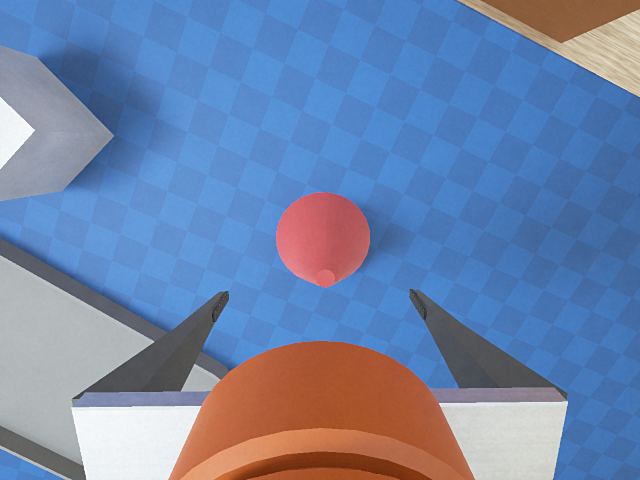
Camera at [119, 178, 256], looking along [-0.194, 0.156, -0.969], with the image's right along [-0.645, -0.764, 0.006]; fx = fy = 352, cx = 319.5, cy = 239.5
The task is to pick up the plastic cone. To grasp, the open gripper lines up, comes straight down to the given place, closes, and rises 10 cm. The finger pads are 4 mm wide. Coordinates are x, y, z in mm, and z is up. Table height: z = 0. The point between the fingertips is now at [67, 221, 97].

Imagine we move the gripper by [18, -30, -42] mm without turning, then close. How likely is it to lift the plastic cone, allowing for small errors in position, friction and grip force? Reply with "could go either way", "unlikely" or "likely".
unlikely

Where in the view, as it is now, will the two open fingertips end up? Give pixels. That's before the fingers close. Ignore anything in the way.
[262, 211] and [414, 210]

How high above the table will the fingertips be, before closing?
56 mm
